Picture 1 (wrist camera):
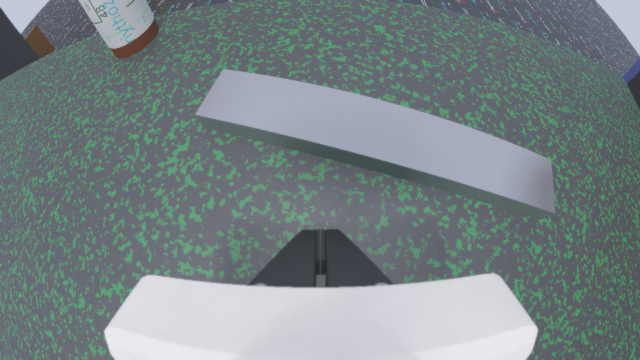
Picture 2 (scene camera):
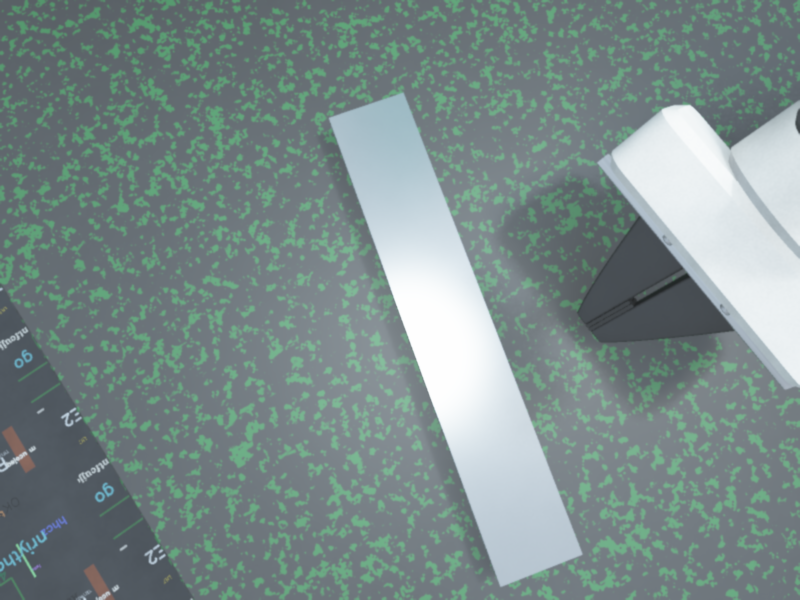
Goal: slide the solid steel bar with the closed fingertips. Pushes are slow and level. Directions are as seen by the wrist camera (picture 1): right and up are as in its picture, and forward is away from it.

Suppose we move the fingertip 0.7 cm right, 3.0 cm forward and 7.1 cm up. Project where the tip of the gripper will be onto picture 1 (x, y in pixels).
[331, 107]

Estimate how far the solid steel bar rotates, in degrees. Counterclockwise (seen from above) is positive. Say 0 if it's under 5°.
-16
